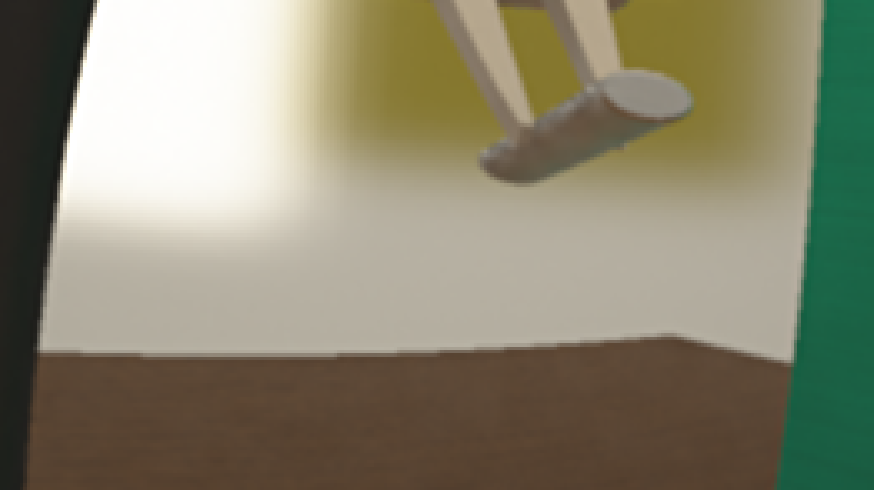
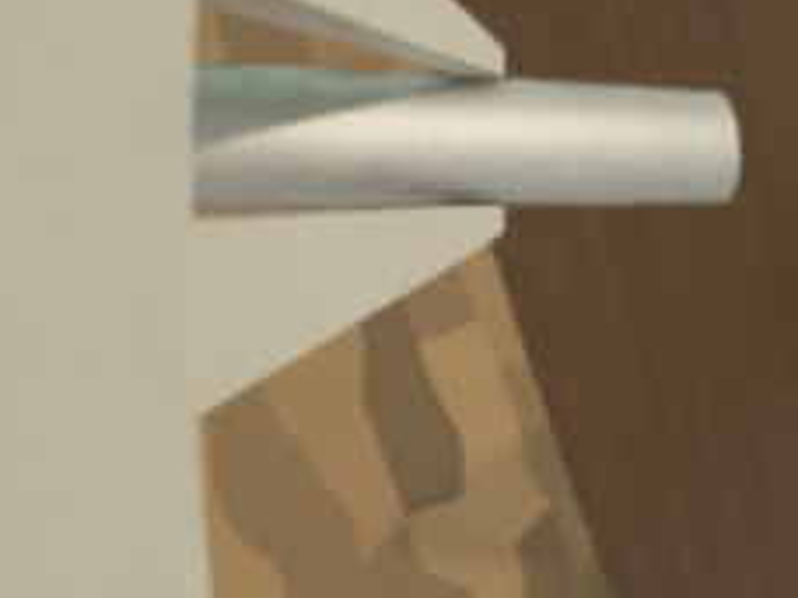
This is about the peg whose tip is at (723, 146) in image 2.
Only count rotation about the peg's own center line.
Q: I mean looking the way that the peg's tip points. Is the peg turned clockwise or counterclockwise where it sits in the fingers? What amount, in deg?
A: counterclockwise, 7°
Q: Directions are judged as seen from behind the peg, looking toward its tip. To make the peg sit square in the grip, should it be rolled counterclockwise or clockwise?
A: clockwise
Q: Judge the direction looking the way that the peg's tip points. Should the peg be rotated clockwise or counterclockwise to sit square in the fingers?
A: clockwise
